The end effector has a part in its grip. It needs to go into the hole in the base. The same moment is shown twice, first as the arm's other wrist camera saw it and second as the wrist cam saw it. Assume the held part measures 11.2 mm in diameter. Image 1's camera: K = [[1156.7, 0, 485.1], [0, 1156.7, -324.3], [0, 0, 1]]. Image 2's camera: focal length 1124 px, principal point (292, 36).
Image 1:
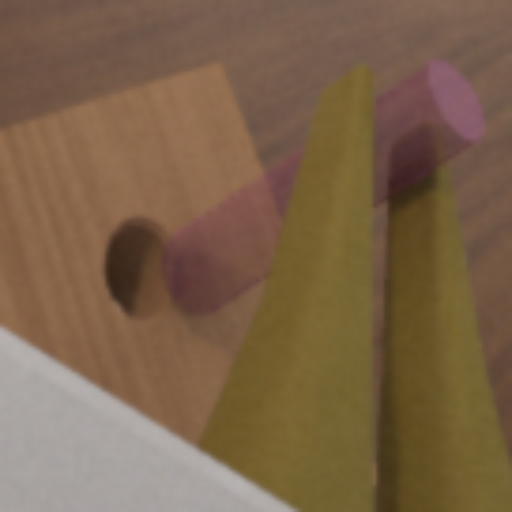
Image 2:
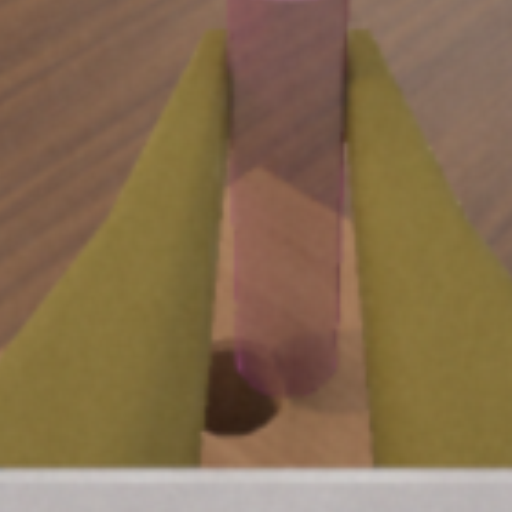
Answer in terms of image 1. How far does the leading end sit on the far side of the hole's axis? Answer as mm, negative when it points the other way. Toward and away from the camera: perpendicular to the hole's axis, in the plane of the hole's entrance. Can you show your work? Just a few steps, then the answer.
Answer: Image 1: leading end at (189, 275), hole at (144, 269)
Image 2: leading end at (287, 364), hole at (231, 386)
Let g be the gap along the axis, d the offset away from image 1's camera, and s the offset downward in image 1
s ≈ 3.3 mm
In image 1 it looks 5.0 mm out along the axis: 0.7 g + 0.72 d - 0.01 s = 5.0
In image 2 it looks 6.2 mm across the axis (right is positive): 0.72 d + 0.69 s = 6.2
Solving: g = 1.6 mm, d = 5.4 mm
Final answer: 5.4
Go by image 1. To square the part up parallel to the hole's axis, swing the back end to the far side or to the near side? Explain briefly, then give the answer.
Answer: If it were straight, the part would be seen about 46° from end-on
It's seen about 51° from end-on
Its back end leans 51 - 46 = 5° to the far side, so its leading end points to the near side
Final answer: near side
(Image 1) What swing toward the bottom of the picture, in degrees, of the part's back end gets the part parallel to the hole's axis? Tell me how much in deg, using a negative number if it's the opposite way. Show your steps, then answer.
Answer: Leading end at (189, 275)
30 mm back along its center line: (356, 165)
If it were straight, that would be at (354, 192)
The difference has a component of 23.0 px toward the top of the picture
At about 8.26 px/mm, that's 23.0 / 8.26 = 2.8 mm
Its back end leans asin(2.8 / 30) = 5° that way, so its leading end points toward the bottom of the picture
Final answer: 5
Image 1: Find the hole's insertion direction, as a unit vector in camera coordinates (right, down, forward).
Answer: [-0.78, 0.52, 0.33]
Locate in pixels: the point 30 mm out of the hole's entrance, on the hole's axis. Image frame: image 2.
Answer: (226, 180)
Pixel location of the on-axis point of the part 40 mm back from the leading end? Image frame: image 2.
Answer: (288, 41)
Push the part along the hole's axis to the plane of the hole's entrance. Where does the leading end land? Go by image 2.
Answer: (286, 374)
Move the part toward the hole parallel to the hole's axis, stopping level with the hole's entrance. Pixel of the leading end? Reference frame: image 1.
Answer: (180, 280)
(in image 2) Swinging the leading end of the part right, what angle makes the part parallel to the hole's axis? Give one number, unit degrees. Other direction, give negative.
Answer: 0
